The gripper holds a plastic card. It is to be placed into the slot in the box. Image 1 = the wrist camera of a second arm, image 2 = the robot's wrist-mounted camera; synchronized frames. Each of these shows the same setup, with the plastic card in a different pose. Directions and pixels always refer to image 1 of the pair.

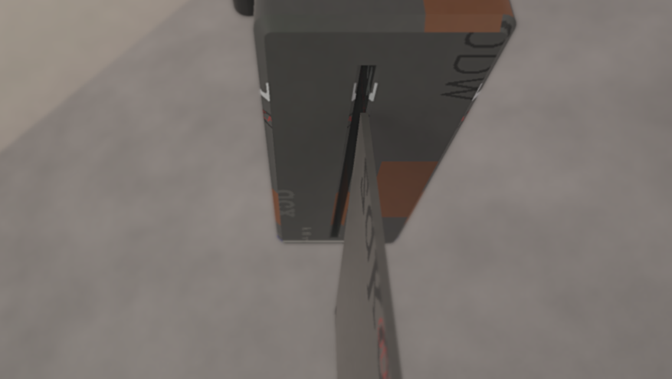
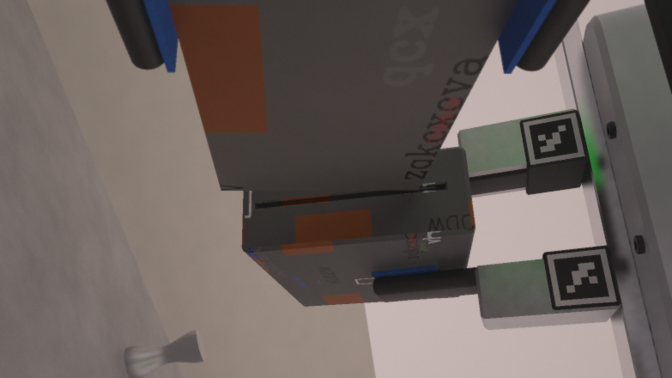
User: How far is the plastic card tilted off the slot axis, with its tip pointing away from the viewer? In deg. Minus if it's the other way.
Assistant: +14
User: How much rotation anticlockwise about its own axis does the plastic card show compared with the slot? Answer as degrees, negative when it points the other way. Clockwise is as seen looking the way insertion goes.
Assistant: 0
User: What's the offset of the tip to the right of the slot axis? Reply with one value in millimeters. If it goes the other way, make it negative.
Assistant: -0.3
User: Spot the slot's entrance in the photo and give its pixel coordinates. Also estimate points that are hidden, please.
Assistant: (346, 181)
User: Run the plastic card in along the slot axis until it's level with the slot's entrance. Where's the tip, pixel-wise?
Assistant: (344, 197)

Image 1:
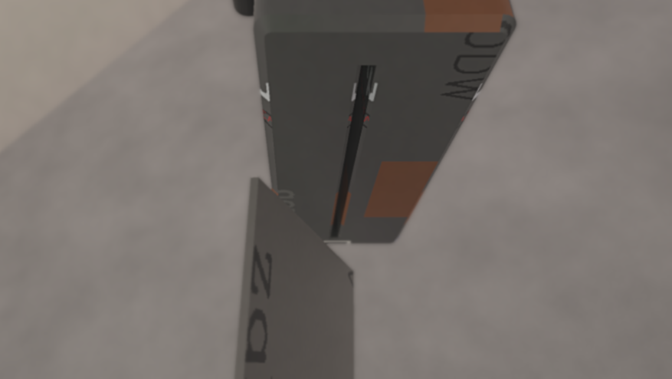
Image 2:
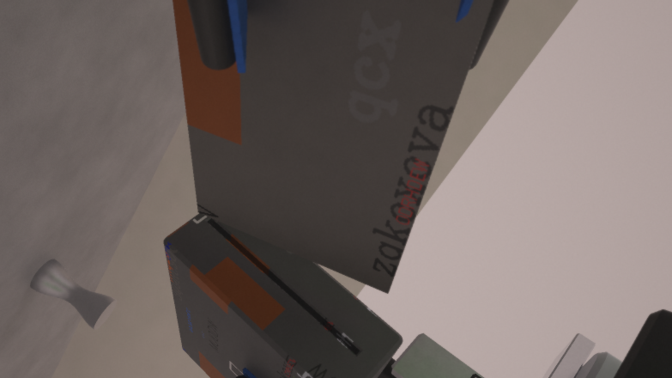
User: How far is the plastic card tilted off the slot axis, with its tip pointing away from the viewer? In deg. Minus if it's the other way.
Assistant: -6
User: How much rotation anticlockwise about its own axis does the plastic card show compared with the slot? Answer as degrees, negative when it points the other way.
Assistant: +16
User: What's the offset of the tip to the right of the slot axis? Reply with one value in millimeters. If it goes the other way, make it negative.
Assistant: -4.4
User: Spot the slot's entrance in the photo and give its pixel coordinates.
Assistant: (346, 181)
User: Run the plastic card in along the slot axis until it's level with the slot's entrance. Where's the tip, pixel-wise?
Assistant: (318, 186)

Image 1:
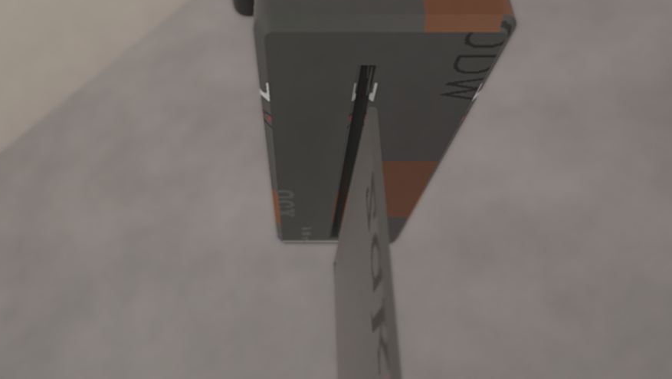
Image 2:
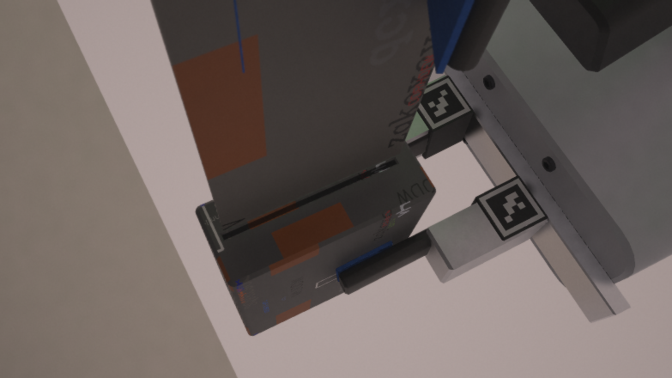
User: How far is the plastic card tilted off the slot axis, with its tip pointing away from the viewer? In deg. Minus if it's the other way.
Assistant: 0
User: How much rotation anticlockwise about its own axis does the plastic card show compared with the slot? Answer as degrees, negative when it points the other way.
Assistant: 0
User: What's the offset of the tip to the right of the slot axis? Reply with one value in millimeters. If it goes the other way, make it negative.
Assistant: 0.0
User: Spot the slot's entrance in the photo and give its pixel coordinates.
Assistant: (346, 181)
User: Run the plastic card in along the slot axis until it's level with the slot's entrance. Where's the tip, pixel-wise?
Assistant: (346, 180)

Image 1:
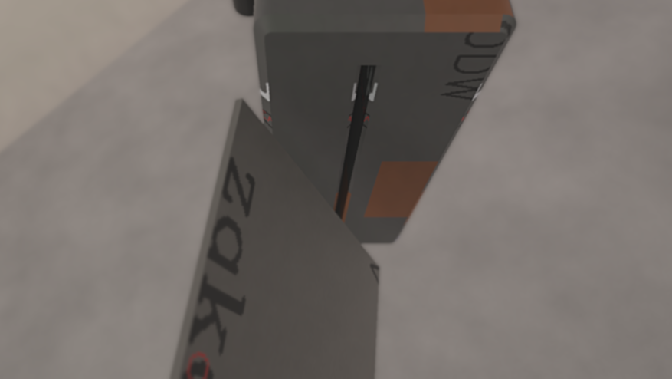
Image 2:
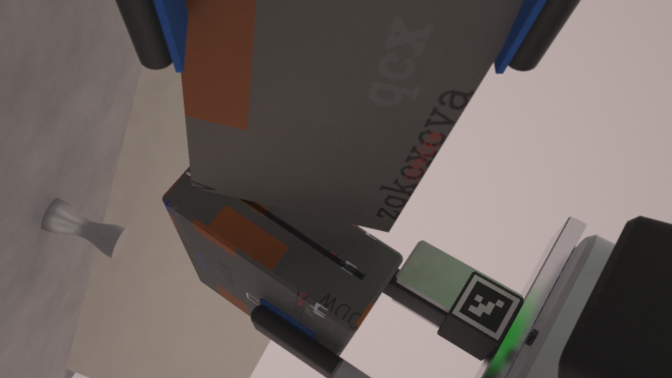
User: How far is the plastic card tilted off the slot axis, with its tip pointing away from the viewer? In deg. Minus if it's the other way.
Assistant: +2
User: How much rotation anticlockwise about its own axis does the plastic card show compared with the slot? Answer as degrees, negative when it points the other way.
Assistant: +24
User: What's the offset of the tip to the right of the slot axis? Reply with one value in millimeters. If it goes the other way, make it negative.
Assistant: -2.8
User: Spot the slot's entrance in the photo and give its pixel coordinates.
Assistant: (346, 181)
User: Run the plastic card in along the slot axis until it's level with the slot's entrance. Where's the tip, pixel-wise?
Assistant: (327, 176)

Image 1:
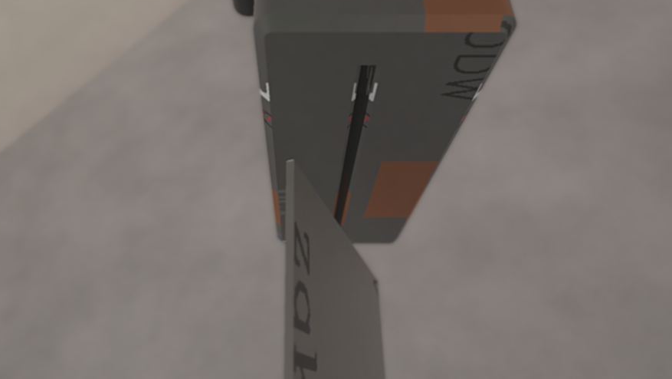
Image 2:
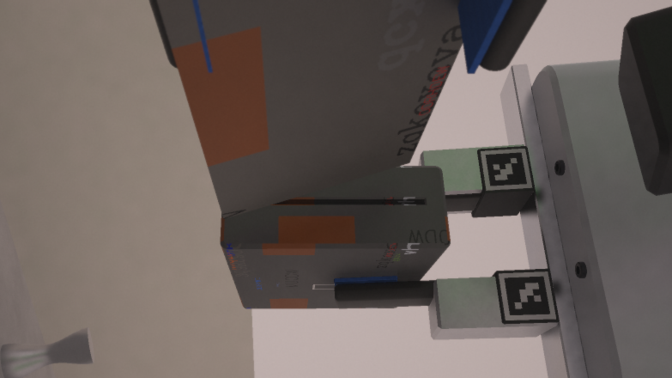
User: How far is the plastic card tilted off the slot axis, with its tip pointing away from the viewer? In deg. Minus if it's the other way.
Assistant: 0
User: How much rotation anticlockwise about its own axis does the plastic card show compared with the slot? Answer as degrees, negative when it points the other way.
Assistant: +18
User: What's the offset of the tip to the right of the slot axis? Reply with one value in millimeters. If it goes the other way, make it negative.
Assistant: -0.4
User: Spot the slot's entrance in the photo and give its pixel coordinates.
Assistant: (346, 181)
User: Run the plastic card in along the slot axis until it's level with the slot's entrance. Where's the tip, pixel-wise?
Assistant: (343, 192)
